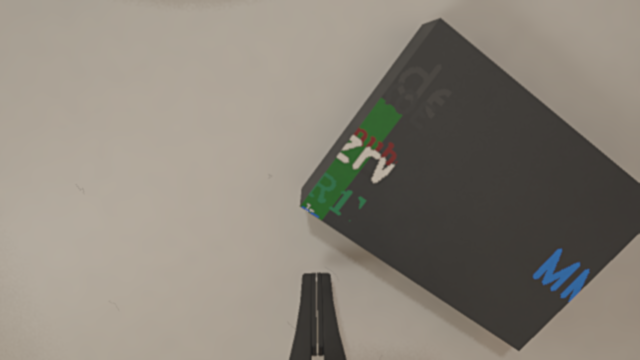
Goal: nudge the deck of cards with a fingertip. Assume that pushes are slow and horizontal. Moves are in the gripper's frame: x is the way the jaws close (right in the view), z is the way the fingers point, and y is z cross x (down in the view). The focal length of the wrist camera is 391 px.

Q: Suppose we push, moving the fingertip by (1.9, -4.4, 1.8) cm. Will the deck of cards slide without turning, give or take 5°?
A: No

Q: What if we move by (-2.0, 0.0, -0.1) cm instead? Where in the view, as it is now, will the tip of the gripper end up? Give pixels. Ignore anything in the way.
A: (261, 279)
